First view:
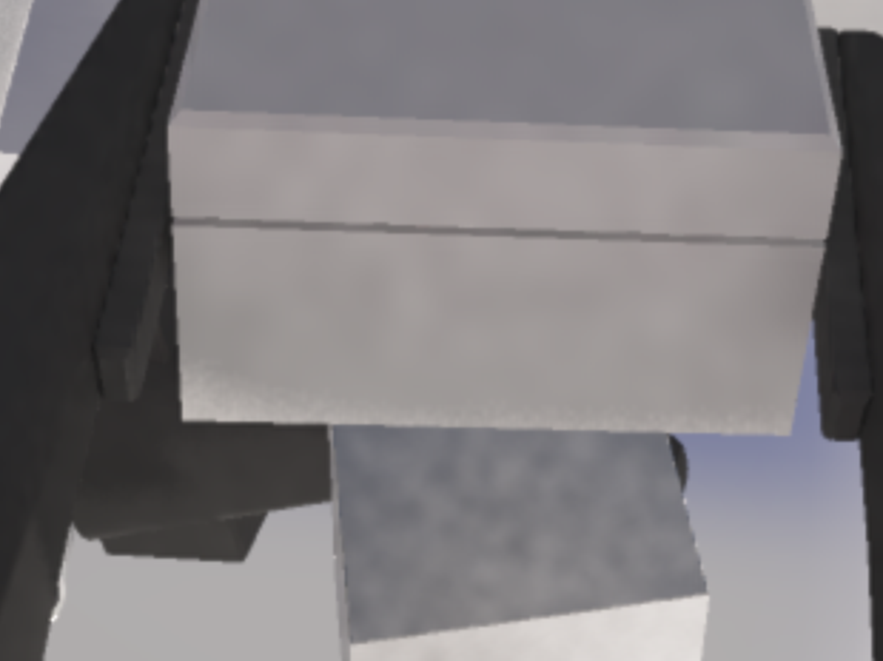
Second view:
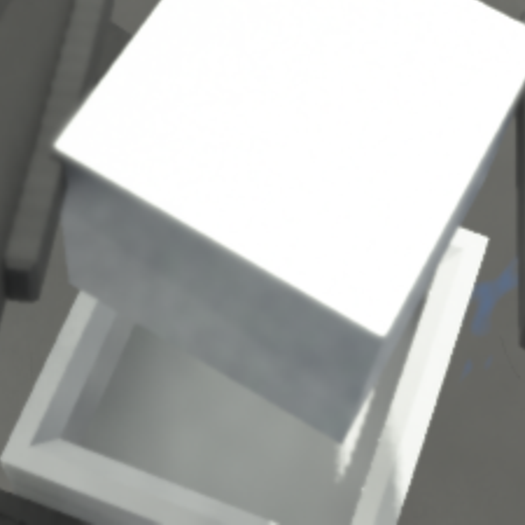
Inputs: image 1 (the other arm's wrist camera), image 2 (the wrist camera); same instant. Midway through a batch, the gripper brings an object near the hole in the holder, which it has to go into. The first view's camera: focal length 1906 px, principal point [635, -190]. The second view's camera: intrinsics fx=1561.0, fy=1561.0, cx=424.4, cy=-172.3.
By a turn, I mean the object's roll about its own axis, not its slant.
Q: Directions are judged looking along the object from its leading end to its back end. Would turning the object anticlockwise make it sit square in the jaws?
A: No

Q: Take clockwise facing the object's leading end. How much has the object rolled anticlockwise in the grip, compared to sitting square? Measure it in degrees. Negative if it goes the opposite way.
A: 24

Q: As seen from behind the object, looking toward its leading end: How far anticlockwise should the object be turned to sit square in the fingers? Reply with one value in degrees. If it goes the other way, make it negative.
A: 24

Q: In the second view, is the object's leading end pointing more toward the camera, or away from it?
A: Away

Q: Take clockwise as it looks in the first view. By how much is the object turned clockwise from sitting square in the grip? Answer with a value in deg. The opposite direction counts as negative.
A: -24
